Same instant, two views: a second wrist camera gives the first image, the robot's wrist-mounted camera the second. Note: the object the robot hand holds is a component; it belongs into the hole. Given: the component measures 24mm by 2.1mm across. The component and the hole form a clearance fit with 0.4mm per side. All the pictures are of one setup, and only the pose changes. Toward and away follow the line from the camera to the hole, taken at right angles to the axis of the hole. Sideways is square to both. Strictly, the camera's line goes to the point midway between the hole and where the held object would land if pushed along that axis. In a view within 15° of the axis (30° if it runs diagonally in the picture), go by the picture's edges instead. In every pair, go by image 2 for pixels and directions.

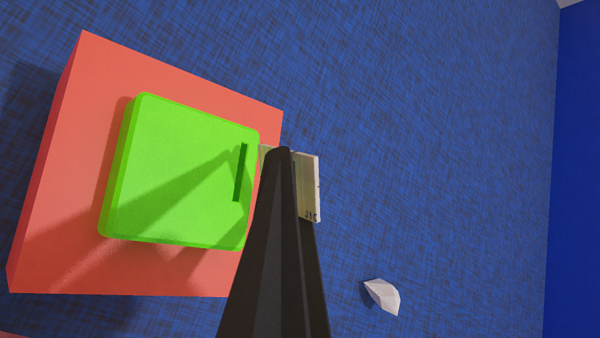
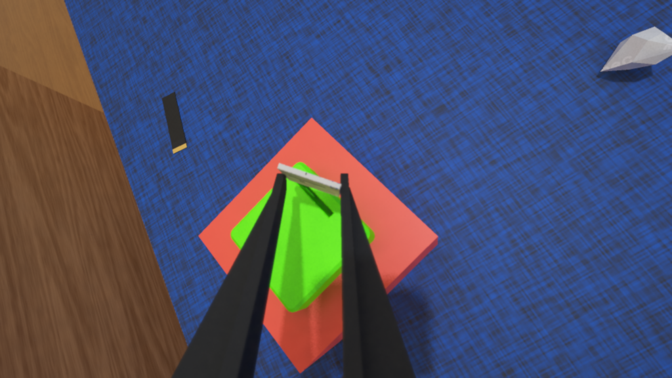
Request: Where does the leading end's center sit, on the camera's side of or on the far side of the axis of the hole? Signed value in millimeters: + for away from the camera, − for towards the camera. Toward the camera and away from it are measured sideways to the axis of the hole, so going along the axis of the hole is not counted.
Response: -1.3
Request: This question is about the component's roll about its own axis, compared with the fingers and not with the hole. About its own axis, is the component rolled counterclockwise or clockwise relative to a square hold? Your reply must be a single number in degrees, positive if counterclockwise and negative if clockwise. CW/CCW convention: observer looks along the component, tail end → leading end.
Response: -19
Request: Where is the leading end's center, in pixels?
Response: (314, 186)
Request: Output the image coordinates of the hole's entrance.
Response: (314, 197)

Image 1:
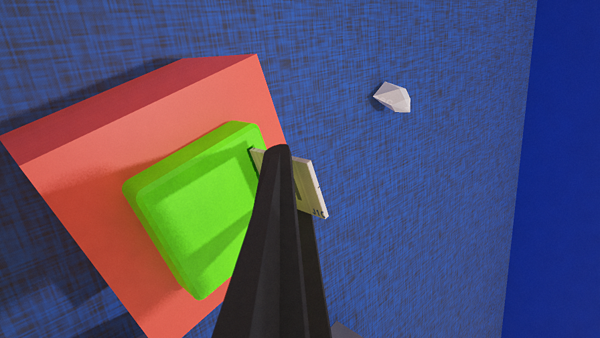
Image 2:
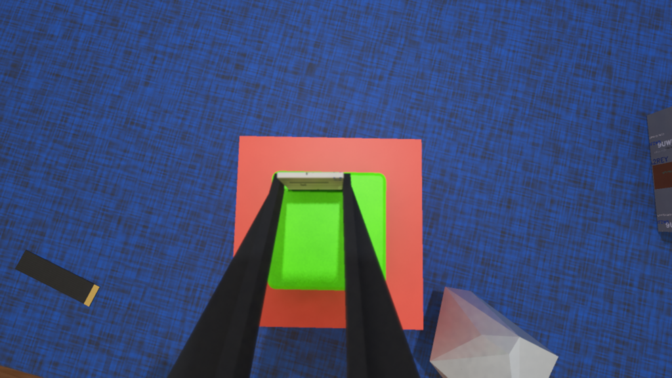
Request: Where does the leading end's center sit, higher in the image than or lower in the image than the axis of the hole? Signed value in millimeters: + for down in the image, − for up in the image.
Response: -0.3
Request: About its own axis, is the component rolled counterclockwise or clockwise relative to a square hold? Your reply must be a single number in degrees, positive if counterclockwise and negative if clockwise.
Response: 0
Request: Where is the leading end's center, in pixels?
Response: (315, 187)
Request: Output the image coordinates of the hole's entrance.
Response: (315, 188)

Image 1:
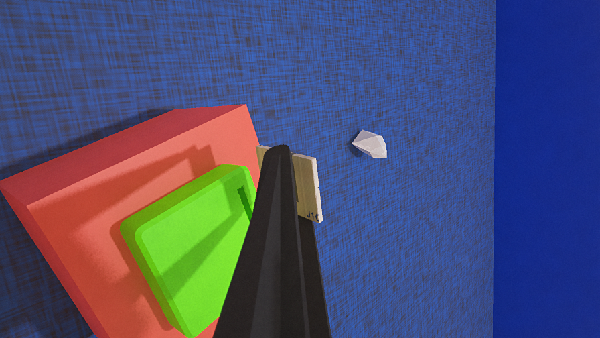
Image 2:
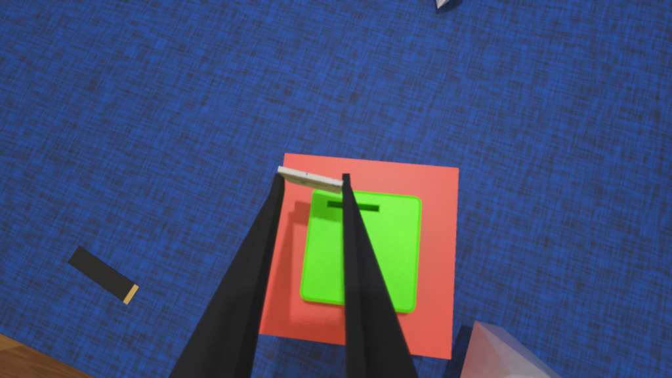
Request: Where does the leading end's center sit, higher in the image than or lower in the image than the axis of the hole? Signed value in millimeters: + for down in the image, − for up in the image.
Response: -7.6
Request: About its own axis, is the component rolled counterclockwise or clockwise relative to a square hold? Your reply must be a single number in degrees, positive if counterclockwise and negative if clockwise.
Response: -13
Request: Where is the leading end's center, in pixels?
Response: (315, 186)
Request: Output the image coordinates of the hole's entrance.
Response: (352, 206)

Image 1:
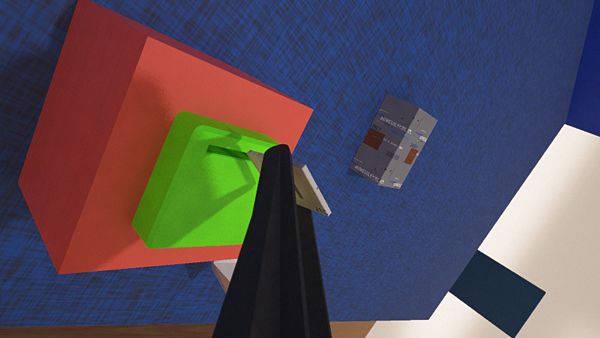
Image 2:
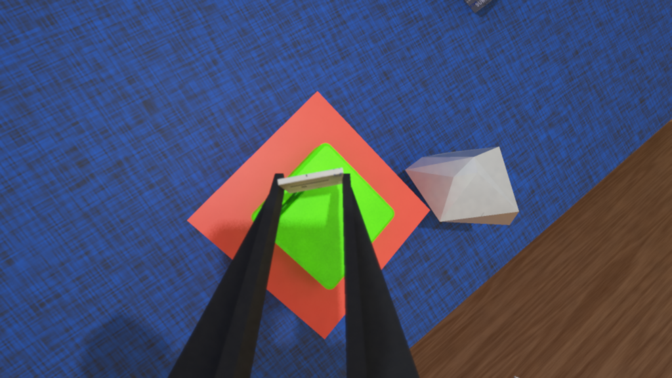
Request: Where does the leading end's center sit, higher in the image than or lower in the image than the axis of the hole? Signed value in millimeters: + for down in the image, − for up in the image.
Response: -5.7
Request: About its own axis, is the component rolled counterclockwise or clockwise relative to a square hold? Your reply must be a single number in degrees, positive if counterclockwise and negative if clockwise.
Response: 10
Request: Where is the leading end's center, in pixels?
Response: (315, 186)
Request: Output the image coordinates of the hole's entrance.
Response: (292, 198)

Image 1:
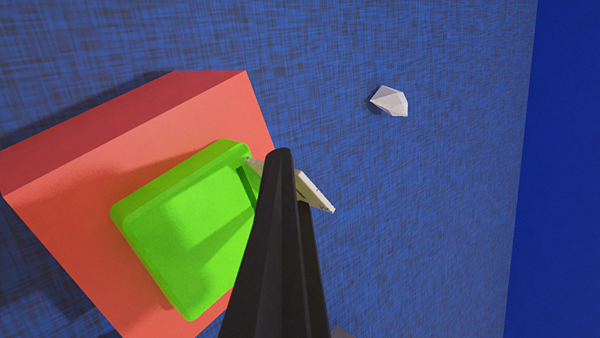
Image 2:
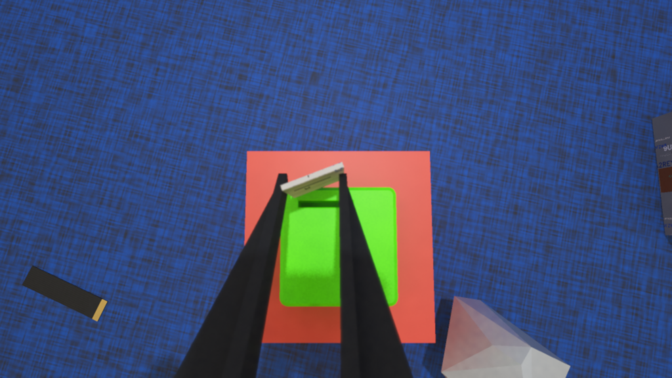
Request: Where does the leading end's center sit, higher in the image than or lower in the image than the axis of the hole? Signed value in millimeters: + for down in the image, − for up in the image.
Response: -8.0
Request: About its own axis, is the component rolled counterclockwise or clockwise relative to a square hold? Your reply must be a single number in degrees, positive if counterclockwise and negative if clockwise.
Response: 21
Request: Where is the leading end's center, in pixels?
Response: (318, 186)
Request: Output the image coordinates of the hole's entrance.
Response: (325, 204)

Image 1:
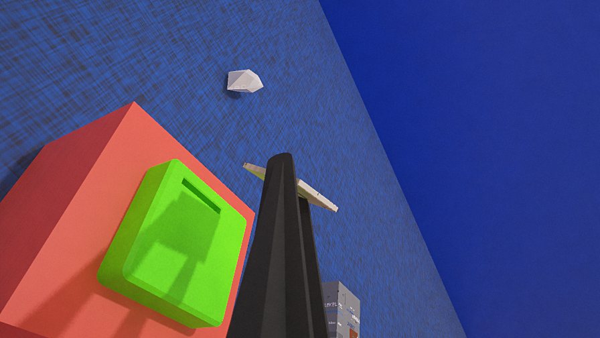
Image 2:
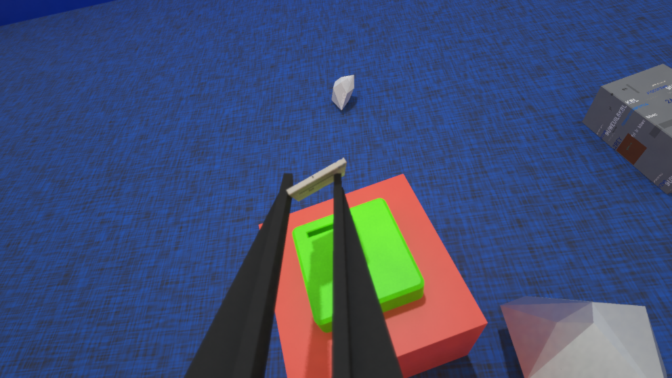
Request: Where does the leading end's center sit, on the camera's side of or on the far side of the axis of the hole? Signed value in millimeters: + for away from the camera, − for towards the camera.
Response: 3.1
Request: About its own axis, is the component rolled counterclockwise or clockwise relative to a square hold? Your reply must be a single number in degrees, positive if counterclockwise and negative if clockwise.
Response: 30
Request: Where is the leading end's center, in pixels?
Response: (320, 186)
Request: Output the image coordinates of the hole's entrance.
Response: (330, 226)
